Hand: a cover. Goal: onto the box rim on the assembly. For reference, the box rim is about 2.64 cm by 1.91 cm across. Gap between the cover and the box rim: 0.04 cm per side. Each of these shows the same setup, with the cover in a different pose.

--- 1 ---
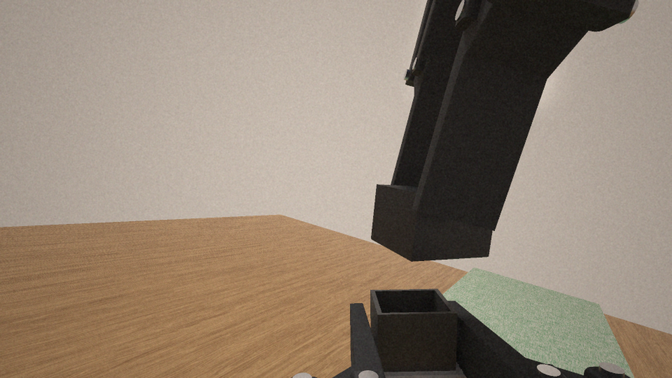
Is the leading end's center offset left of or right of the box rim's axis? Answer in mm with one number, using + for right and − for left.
5.4
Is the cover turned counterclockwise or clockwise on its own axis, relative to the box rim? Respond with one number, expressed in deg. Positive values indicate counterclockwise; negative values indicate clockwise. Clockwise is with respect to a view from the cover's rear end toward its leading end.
22
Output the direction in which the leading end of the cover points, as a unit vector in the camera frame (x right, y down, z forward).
[-0.09, 0.99, 0.11]

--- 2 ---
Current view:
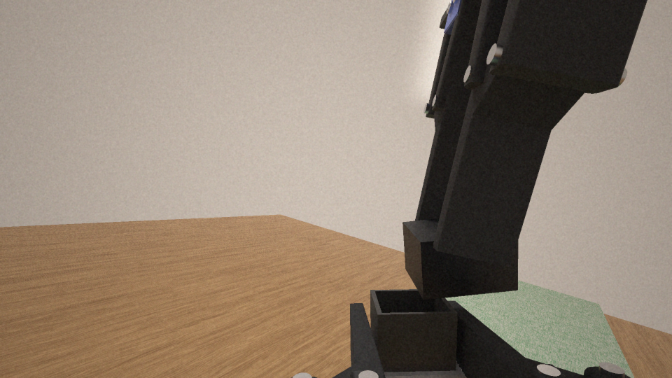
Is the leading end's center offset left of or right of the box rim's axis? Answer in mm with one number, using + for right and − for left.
15.4
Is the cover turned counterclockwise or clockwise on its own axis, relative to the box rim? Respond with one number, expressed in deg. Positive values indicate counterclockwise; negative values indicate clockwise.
0
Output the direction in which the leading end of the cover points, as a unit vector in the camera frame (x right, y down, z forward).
[0.10, 0.98, 0.17]

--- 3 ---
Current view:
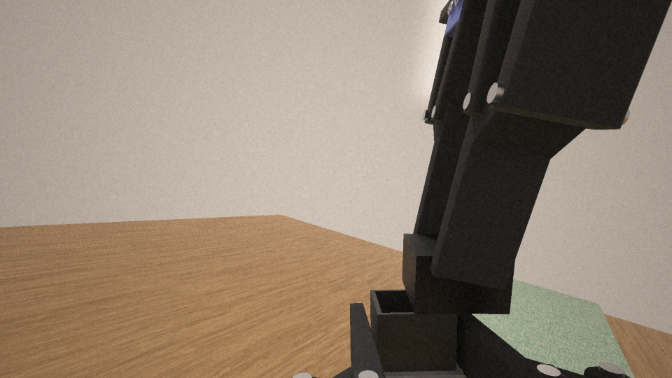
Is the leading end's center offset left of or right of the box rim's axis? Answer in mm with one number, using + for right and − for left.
13.6
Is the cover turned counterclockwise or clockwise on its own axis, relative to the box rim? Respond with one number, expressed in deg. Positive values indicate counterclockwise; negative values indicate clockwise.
-3
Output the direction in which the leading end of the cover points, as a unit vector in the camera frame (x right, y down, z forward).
[0.01, 0.98, 0.17]

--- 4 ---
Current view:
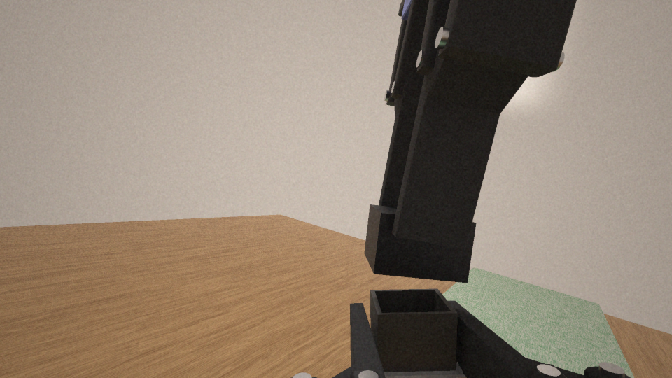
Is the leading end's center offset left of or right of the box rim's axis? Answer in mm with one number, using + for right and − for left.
0.0
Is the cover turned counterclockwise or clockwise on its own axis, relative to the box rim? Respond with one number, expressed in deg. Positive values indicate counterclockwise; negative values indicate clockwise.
1
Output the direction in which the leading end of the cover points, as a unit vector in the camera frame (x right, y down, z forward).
[-0.11, 0.99, 0.07]
